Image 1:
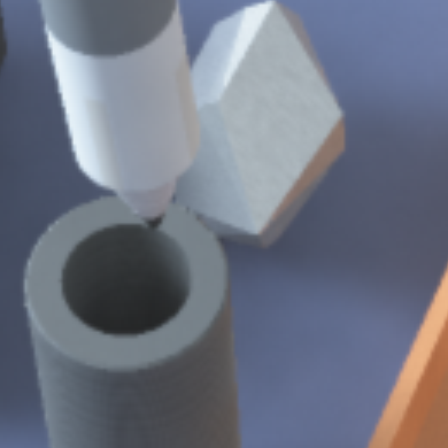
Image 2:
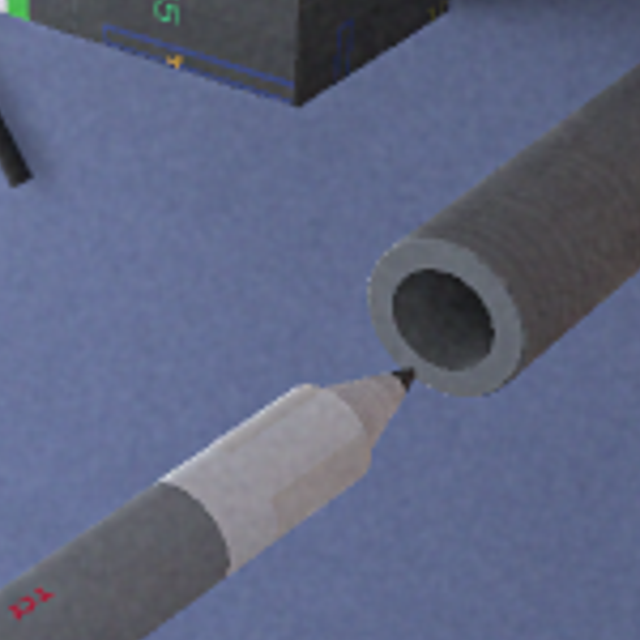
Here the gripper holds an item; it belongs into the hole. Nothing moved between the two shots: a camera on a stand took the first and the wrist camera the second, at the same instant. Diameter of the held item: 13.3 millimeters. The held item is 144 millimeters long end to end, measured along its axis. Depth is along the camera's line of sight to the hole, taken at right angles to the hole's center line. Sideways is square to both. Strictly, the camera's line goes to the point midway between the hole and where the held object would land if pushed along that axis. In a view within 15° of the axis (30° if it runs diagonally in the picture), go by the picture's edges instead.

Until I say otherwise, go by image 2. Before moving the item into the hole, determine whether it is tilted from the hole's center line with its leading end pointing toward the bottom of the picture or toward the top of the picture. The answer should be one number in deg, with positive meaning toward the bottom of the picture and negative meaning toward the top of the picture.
+3
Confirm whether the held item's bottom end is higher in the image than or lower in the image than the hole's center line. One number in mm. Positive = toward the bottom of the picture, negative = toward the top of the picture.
+2.8
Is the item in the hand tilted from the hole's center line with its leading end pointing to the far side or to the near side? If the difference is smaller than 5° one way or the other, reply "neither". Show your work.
Leading end at (412, 372)
50 mm back along its center line: (118, 581)
If it were straight, that would be at (138, 595)
The difference has a component of 7.3 px to the far side
At about 4.5 px/mm, that's 7.3 / 4.5 = 1.6 mm
Its back end leans asin(1.6 / 50) = 2° that way, so its leading end points to the near side
So: neither
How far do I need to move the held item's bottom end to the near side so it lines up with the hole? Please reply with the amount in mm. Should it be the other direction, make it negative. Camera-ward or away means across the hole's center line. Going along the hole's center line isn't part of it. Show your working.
Image 2: leading end at (412, 372), hole at (441, 320)
Image 1: leading end at (154, 223), hole at (126, 279)
Let g be the gap along the axis, d the offset away from image 2's camera, and s the offset downward in image 2
s ≈ 2.8 mm
In image 2 it looks 6.5 mm out along the axis: 0.7 g + 0.71 d - 0.01 s = 6.5
In image 1 it looks 5.6 mm out along the axis: 0.53 g - 0.48 d - 0.7 s = 5.6
Solving: g = 11.9 mm, d = -2.6 mm
So: -2.6
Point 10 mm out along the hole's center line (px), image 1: (121, 231)
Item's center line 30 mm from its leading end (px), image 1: (121, 60)
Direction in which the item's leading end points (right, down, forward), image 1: [0.11, 0.59, 0.80]
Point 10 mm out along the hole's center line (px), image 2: (395, 357)
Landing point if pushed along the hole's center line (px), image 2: (468, 327)
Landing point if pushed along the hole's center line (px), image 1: (160, 281)
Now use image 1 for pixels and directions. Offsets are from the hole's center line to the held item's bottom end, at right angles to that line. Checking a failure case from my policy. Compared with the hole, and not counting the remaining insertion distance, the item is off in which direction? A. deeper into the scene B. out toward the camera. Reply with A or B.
B
